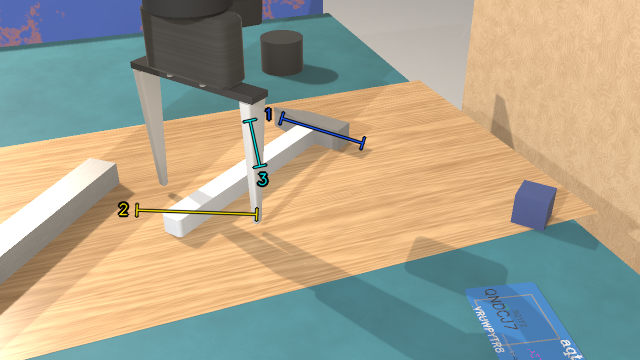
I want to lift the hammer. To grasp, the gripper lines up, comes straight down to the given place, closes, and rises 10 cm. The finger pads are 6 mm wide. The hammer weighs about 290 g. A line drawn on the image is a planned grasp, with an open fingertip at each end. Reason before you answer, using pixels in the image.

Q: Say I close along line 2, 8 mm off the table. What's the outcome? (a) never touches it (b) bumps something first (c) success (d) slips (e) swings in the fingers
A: Open fingertips: [136, 210] and [256, 214]
Way in: clear.
The fingers overlap it by 8 mm from their tips.
Width at the pads: 24 mm
Once gripped, the pads press on it about 25° from head-on.
Weight: about 290 g
Center of mass: [306, 133], 168 mm horizontally from the middle of where it's gripped
That's more twist than the pads can resist.
Answer: e
